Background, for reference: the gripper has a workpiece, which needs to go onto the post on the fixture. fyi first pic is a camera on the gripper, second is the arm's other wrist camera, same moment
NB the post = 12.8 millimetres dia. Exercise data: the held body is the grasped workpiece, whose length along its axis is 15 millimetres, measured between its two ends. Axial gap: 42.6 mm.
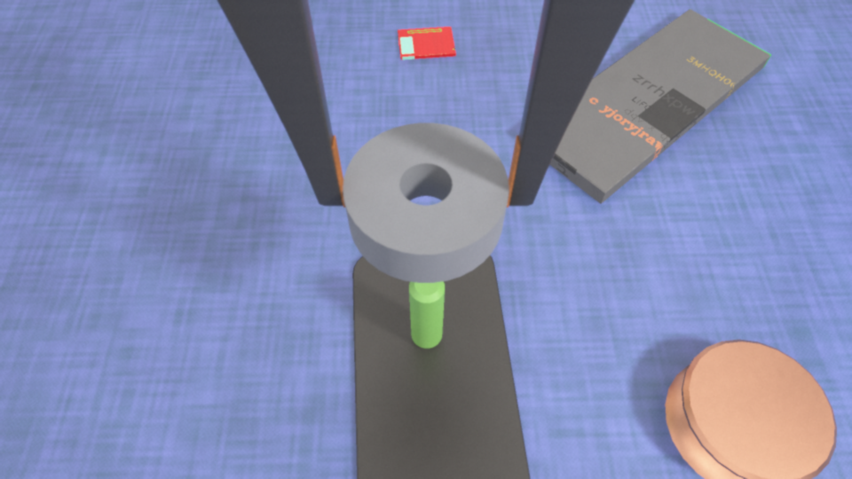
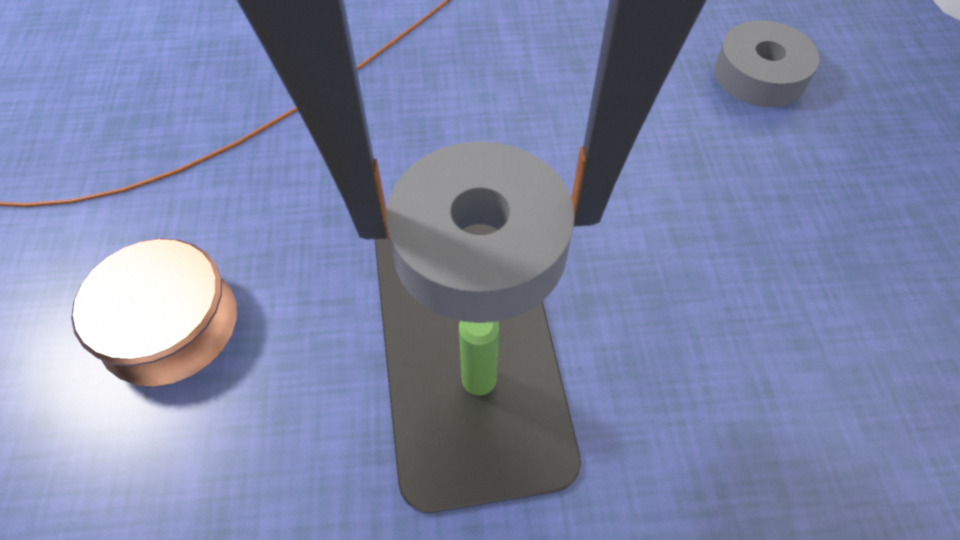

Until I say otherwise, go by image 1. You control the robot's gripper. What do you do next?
It's lined up and straight, so push it straight on.

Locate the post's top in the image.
(426, 284)

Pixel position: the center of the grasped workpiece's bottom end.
(426, 215)

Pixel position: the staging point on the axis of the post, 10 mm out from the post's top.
(426, 270)

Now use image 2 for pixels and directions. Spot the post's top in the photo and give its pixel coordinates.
(479, 323)

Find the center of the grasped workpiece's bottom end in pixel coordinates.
(480, 246)

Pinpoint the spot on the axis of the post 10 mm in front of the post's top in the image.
(479, 308)

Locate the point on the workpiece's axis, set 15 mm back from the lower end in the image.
(480, 211)

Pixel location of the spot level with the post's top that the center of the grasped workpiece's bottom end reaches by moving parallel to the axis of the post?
(480, 323)

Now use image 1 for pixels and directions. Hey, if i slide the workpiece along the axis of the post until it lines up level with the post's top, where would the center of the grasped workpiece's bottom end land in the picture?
(426, 284)
